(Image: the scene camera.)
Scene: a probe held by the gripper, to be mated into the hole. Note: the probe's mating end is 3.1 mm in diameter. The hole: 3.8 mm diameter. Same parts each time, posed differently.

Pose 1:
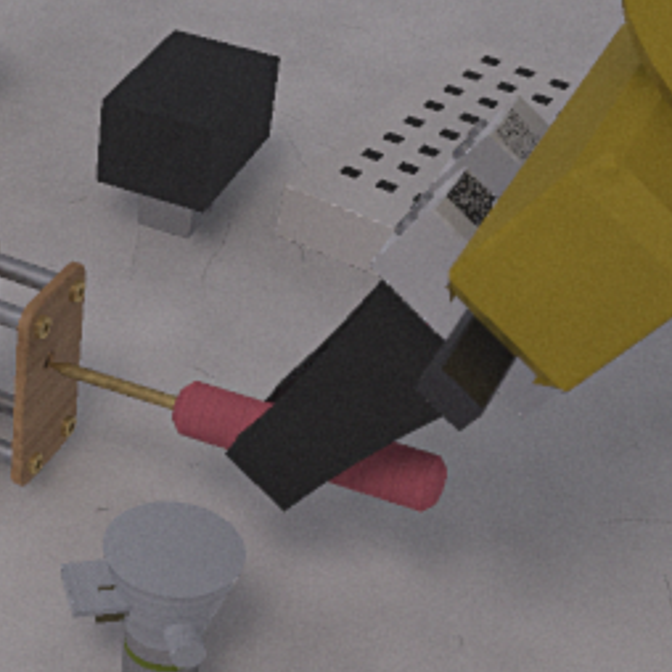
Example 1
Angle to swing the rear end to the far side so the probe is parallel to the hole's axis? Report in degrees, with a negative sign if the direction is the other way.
2
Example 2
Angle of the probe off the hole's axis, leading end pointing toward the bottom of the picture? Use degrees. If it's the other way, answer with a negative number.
2
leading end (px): (47, 363)
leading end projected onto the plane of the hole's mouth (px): (45, 362)
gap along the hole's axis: 0.0004 m

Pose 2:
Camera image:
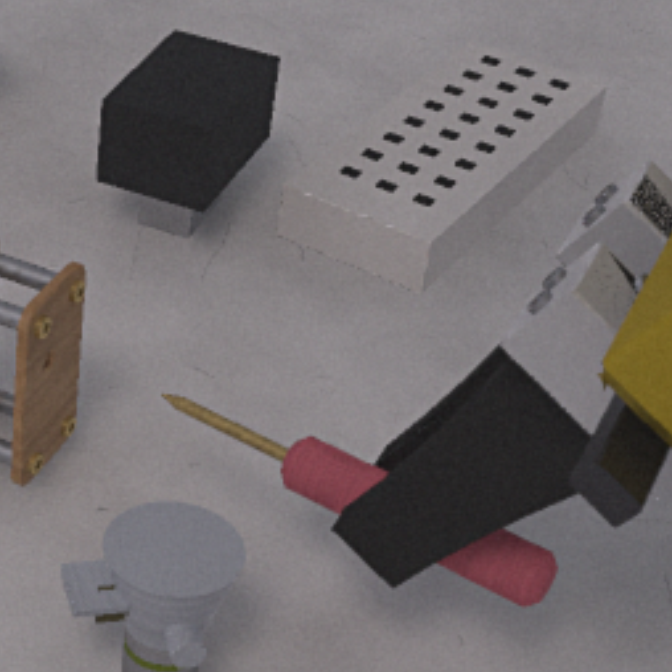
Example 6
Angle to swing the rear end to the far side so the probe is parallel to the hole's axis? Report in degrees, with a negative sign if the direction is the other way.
5
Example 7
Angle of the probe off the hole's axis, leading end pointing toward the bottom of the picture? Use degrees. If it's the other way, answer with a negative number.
-6
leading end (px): (161, 394)
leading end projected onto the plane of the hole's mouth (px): (47, 353)
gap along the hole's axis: 0.0273 m

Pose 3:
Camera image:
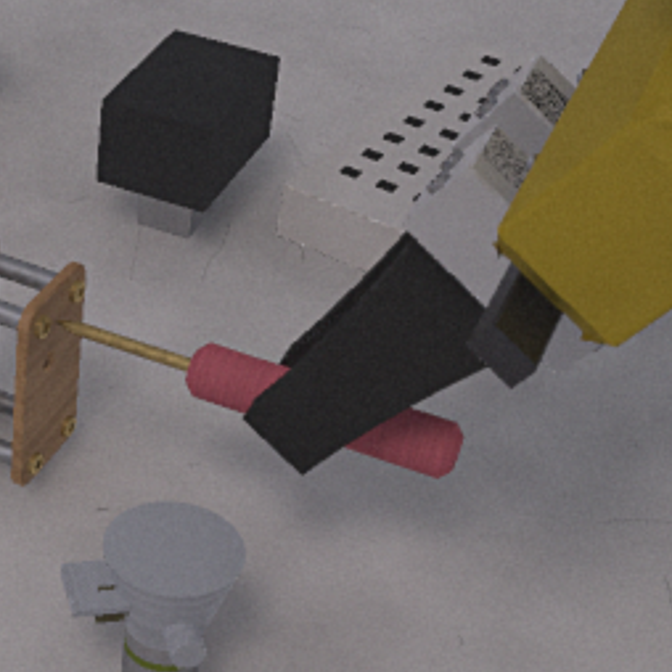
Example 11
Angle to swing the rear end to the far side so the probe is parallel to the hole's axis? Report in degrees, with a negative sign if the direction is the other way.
-3
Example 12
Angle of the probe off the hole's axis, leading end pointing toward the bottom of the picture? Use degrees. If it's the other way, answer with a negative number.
1
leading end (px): (56, 321)
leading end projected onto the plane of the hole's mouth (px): (52, 320)
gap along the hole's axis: 0.0010 m

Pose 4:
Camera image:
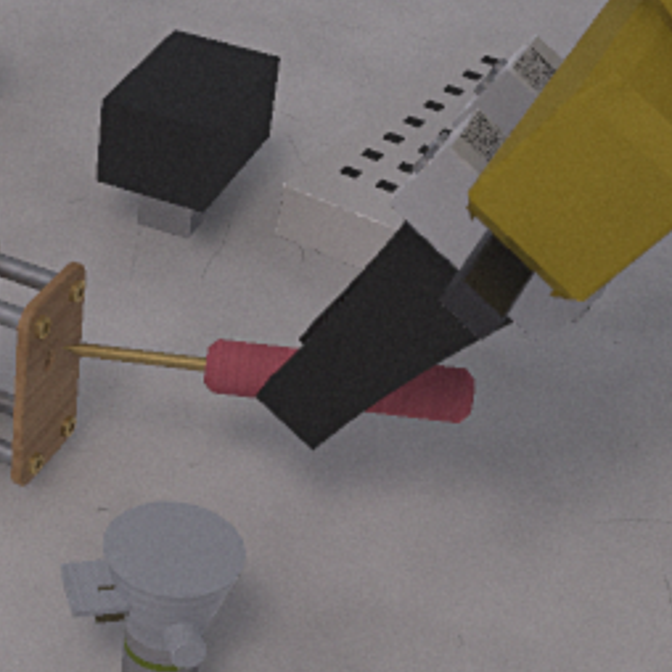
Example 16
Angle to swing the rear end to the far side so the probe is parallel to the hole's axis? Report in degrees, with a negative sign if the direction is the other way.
-15
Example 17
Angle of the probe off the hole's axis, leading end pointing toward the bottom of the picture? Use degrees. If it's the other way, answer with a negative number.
12
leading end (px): (62, 347)
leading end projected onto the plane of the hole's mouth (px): (61, 347)
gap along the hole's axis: 0.0002 m

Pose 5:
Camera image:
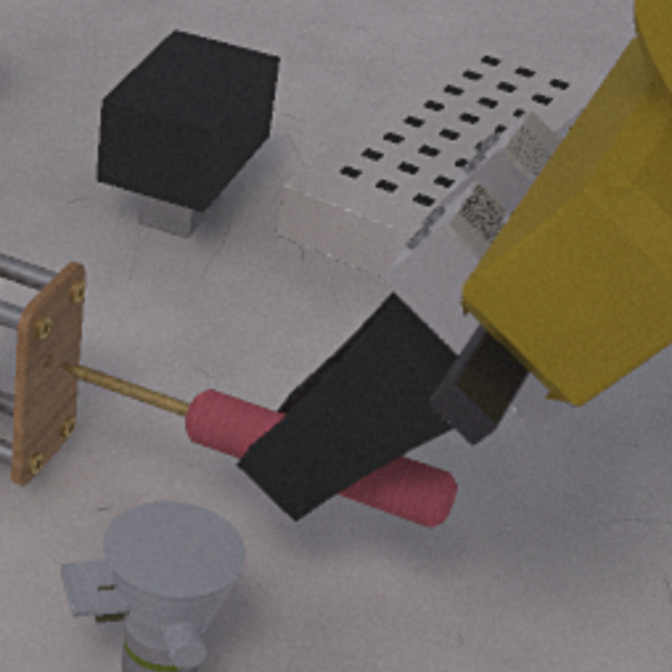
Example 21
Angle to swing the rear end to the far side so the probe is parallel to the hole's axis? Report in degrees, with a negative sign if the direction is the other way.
0
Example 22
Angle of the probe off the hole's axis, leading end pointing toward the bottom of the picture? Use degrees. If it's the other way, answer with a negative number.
0
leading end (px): (60, 365)
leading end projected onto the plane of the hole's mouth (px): (49, 361)
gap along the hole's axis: 0.0027 m

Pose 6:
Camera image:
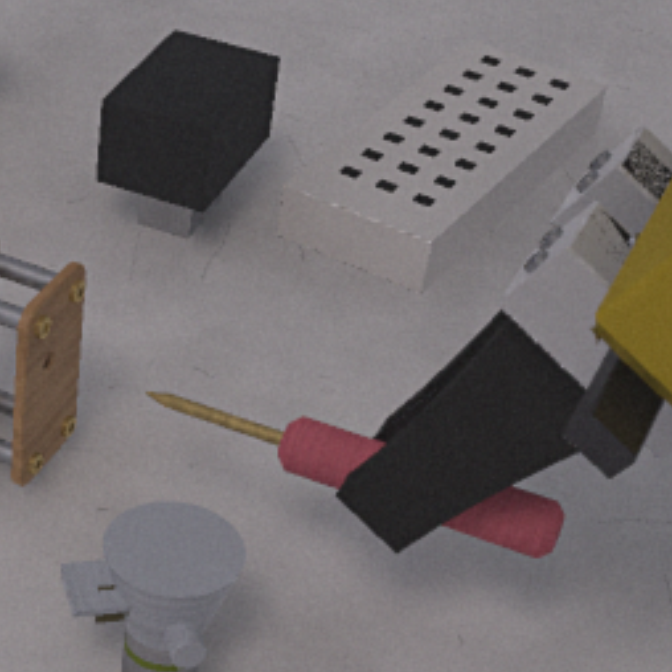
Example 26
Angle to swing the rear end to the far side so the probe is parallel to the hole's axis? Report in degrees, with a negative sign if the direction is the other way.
1
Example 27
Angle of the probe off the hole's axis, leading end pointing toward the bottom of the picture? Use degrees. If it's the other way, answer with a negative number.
1
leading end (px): (146, 392)
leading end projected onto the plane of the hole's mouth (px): (43, 356)
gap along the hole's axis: 0.0244 m

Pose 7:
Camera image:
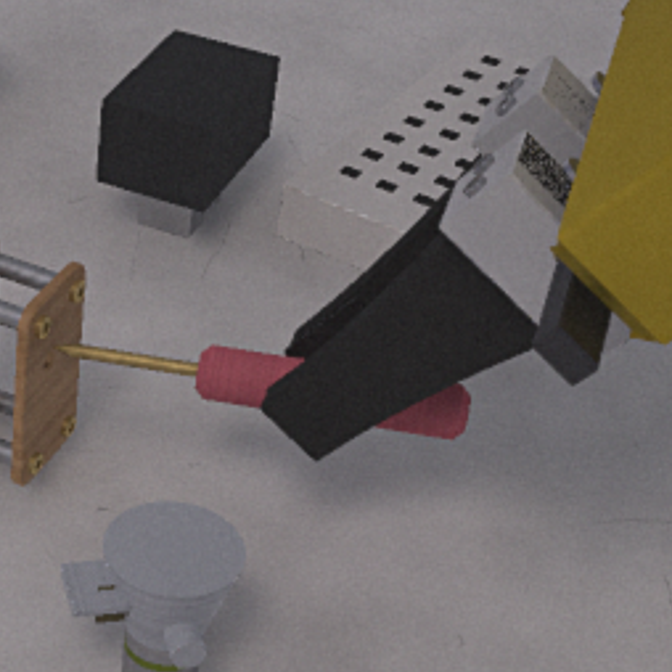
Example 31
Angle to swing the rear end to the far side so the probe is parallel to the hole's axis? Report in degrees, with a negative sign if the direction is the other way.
-14
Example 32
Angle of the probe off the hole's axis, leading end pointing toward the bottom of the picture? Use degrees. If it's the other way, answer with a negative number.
10
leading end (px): (53, 347)
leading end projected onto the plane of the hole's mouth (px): (50, 346)
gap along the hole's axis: 0.0007 m

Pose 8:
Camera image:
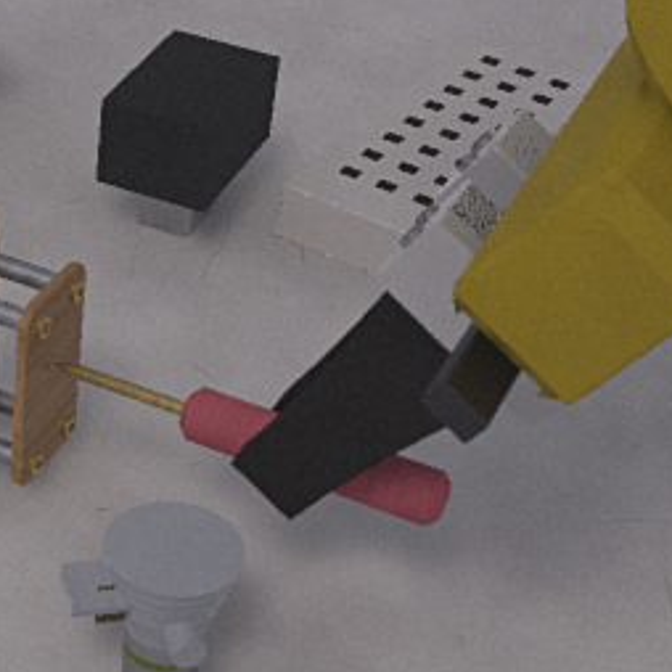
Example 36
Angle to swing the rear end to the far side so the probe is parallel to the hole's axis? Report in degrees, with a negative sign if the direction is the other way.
0
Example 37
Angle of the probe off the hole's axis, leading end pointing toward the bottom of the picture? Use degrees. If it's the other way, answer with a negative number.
0
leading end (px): (55, 363)
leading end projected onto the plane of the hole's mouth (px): (49, 361)
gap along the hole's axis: 0.0015 m
